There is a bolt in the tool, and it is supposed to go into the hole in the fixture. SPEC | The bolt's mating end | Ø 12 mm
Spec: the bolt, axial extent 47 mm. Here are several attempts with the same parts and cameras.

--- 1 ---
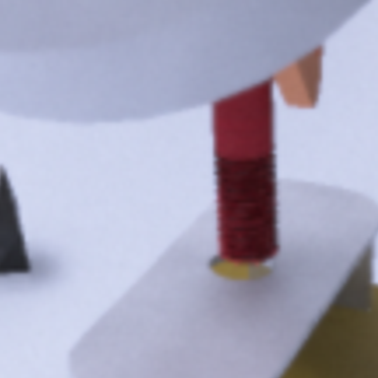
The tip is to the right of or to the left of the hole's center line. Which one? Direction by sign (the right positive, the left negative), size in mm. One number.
1
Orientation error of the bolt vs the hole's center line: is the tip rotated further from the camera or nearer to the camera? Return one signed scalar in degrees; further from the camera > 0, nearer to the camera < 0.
-1
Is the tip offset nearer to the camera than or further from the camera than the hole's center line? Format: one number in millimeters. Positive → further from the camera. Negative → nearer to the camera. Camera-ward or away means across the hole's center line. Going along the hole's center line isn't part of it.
2
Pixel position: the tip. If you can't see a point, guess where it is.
[249, 252]
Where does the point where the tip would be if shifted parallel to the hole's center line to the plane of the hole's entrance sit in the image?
[248, 261]
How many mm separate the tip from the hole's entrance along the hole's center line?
2 mm

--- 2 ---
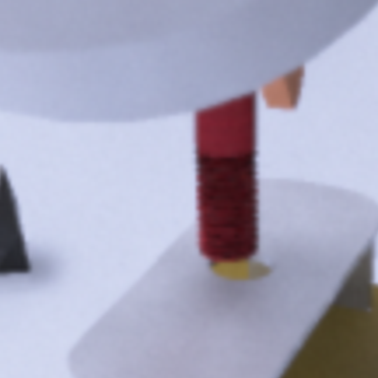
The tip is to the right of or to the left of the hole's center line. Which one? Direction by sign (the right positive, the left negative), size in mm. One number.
-3
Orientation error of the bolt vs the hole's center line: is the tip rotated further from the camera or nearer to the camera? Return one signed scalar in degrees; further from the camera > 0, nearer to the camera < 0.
-1
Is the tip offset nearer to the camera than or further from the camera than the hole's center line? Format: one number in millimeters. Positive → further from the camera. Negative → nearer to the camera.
1
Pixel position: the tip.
[228, 250]
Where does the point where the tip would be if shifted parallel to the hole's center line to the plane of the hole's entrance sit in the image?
[228, 263]
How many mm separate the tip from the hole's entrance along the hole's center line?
3 mm

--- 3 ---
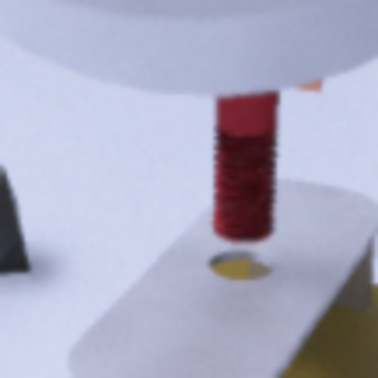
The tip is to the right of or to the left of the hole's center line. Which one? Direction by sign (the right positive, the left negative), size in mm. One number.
0
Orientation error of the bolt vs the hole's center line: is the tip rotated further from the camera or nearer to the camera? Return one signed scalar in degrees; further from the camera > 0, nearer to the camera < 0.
0
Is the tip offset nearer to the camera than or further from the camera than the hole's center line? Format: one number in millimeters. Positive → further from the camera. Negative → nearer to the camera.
-2
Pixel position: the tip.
[243, 231]
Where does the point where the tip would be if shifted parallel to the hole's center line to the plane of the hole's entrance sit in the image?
[242, 269]
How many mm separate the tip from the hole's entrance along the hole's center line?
8 mm

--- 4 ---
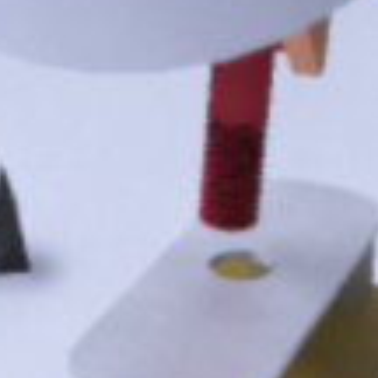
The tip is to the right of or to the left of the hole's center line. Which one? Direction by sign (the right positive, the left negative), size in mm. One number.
-3
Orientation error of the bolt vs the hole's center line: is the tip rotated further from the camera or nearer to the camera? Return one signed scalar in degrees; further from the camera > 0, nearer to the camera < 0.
0
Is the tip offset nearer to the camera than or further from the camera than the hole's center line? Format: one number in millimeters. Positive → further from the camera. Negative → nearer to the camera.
2
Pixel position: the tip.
[228, 219]
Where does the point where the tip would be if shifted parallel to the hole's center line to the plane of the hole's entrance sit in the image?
[227, 260]
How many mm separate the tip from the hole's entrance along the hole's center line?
9 mm
